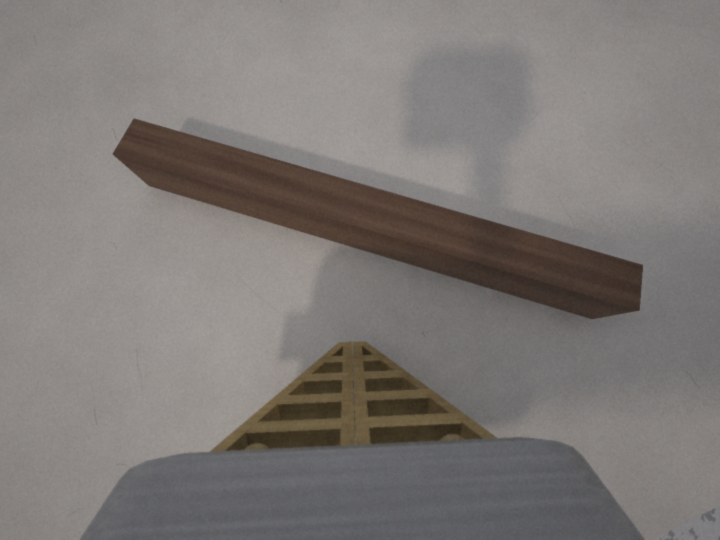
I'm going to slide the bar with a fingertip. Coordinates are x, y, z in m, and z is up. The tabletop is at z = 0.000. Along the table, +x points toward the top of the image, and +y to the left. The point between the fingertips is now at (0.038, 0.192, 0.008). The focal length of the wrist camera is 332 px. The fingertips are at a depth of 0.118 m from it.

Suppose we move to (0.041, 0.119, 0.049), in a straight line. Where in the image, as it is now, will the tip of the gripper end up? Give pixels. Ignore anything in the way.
(654, 336)

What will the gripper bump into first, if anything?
Nothing
